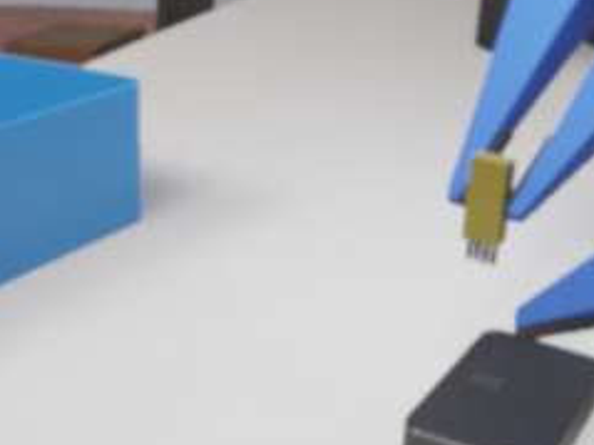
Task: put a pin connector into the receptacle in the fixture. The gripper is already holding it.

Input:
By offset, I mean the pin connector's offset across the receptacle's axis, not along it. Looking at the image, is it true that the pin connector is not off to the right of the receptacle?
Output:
Yes
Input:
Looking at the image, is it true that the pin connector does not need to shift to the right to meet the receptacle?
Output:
No
